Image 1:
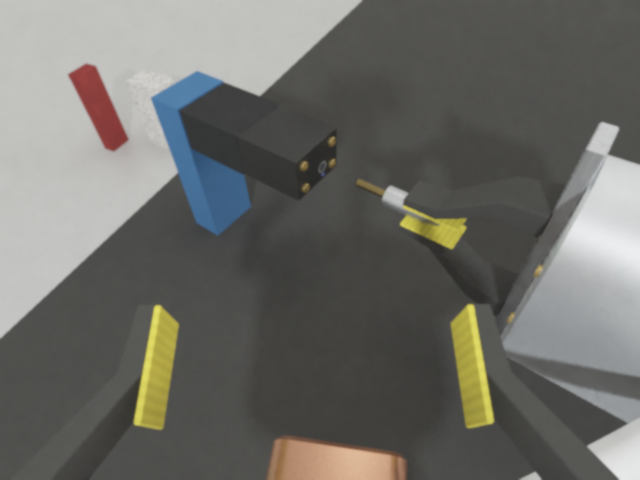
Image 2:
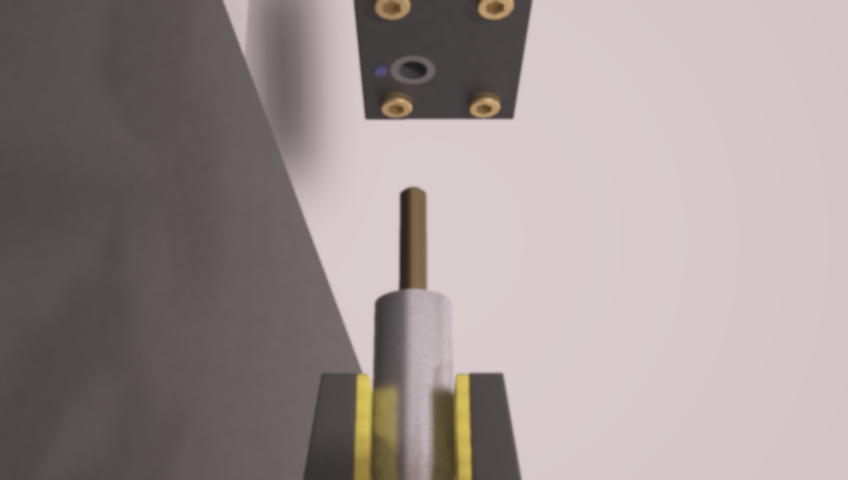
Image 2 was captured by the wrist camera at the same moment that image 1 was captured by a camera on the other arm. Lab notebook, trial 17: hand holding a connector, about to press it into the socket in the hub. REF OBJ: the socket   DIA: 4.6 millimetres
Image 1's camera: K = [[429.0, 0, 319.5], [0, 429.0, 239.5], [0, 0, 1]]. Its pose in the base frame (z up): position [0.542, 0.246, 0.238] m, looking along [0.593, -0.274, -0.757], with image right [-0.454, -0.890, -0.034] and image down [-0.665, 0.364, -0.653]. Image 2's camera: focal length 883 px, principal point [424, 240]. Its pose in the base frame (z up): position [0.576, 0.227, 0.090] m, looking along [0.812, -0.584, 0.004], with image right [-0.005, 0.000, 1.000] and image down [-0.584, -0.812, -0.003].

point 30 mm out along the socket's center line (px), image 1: [369, 188]
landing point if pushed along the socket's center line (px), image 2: [413, 70]
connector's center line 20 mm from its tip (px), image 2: [413, 318]
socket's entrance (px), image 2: [412, 70]
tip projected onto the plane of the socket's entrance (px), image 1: [322, 166]
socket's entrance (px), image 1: [322, 167]
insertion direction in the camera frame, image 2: [0.00, -0.89, 0.46]
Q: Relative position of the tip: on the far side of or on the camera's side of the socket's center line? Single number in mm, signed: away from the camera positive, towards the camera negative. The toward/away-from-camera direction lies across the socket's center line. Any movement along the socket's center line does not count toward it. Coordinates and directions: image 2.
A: 0.1
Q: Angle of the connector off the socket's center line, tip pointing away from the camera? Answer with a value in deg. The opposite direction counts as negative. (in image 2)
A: 0
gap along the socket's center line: 22.1 mm
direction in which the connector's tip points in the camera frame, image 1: [-0.81, -0.43, 0.41]
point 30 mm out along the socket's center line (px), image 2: [412, 239]
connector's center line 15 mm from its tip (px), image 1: [382, 193]
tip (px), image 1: [356, 182]
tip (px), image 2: [413, 191]
